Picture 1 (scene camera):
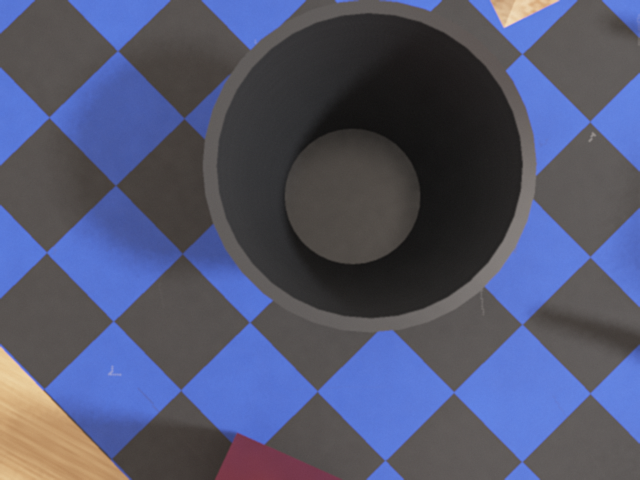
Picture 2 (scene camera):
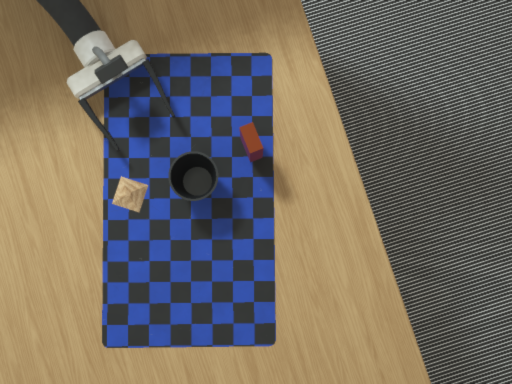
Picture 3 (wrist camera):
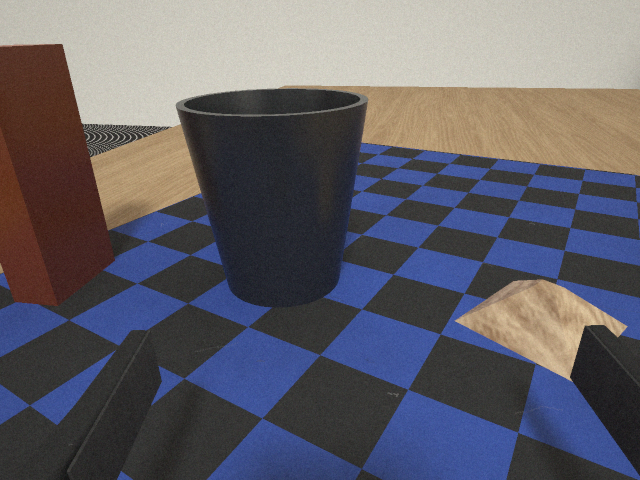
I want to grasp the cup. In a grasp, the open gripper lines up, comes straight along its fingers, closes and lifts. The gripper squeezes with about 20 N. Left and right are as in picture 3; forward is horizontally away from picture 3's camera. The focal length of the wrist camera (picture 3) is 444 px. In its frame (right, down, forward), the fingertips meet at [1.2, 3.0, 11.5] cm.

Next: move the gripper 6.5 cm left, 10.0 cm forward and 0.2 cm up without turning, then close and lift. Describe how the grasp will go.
A finger hits the cup on the way in.

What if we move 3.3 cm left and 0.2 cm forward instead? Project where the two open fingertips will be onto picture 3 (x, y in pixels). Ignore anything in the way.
[35, 352] and [445, 347]
